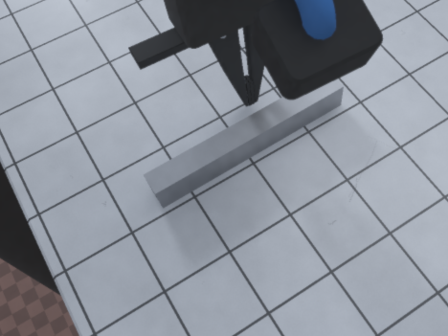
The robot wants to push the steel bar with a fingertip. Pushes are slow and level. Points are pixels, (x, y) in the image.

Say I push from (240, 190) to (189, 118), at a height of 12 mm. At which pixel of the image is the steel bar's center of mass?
(248, 137)

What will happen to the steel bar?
It slides, and turns clockwise by about 35° (seen from above).
